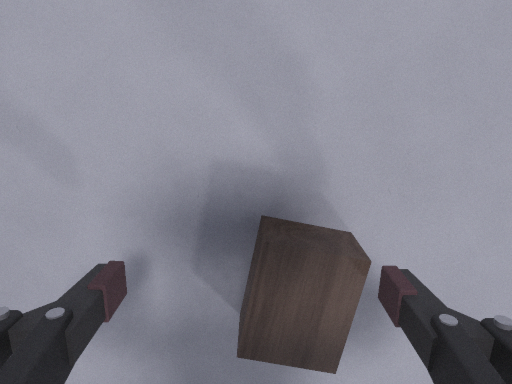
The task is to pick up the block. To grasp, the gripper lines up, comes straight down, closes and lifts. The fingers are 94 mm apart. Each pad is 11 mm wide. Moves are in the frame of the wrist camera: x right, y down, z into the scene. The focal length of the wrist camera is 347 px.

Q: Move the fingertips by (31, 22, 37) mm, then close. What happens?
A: It's held firmly, and lifts cleanly.
